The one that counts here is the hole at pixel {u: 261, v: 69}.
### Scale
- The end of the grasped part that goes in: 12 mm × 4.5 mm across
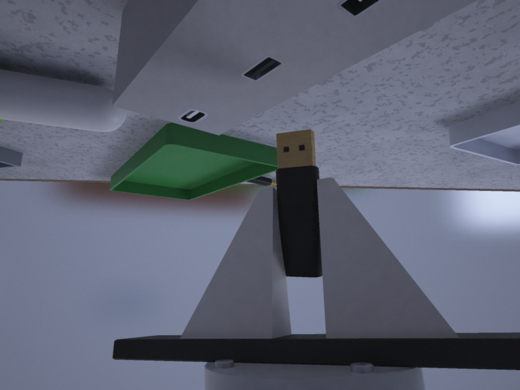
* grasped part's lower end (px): (295,132)
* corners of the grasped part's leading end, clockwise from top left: (275,133), (310,128), (314,131), (280,135)
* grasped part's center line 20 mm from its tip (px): (298,192)
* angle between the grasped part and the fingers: 19 deg
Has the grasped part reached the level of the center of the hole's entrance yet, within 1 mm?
no
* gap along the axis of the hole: 14.4 mm
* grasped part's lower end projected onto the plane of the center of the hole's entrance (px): (294,92)
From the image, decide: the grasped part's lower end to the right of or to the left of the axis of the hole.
right
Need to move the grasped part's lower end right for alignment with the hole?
no
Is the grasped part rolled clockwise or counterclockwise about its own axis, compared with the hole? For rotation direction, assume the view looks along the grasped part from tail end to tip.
clockwise
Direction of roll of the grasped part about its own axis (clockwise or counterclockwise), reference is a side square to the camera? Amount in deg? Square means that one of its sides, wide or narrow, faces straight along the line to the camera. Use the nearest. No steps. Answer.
16 deg counterclockwise
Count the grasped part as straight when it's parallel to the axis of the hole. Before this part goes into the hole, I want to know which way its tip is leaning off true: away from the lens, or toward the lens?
Toward the lens
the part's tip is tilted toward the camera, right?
yes
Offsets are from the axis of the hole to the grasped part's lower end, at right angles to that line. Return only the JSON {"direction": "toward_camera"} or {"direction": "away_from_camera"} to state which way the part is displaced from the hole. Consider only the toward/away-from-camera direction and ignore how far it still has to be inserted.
{"direction": "away_from_camera"}
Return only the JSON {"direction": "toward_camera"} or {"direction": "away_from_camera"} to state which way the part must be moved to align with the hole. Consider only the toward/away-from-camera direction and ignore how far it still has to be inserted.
{"direction": "toward_camera"}
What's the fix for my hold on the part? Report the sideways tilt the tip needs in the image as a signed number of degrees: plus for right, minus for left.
4°
